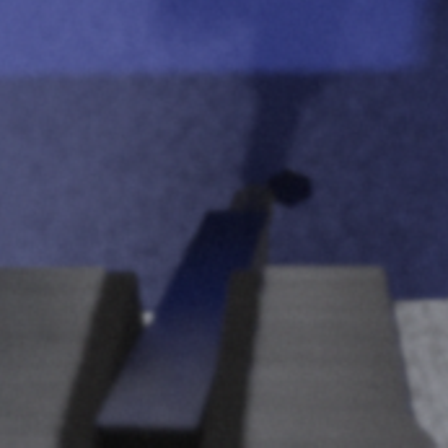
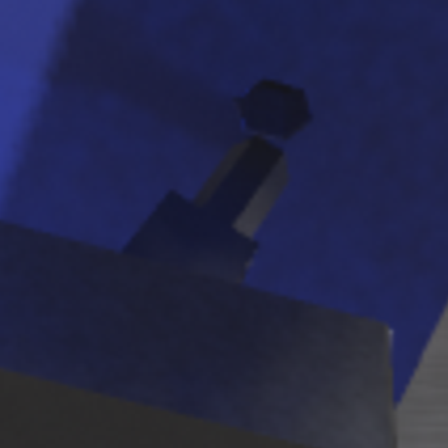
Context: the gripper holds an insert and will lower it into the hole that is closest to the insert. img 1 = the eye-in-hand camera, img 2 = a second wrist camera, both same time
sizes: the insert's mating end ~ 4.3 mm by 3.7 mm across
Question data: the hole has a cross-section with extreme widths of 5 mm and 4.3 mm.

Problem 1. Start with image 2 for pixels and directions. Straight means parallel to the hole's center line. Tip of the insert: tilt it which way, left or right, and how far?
21° to the left

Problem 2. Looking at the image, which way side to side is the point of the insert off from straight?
Right

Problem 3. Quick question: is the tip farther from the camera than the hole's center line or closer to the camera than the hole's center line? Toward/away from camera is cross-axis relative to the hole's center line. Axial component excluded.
Farther

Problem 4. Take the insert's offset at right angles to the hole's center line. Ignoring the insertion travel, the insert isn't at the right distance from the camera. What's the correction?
Bring it closer to the camera.
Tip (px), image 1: [254, 202]
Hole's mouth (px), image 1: [288, 189]
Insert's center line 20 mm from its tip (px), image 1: [210, 313]
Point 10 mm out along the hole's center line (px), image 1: [281, 271]
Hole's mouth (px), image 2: [273, 110]
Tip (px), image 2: [262, 161]
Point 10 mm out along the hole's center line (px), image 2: [259, 225]
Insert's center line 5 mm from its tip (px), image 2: [227, 210]
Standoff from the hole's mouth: 1.2 mm
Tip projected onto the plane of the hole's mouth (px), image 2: [263, 148]
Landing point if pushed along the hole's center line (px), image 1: [255, 193]

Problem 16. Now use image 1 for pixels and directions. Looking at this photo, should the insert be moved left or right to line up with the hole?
It should be moved right.

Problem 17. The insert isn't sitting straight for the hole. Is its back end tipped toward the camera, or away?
Toward

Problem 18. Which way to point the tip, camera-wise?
Toward the camera.
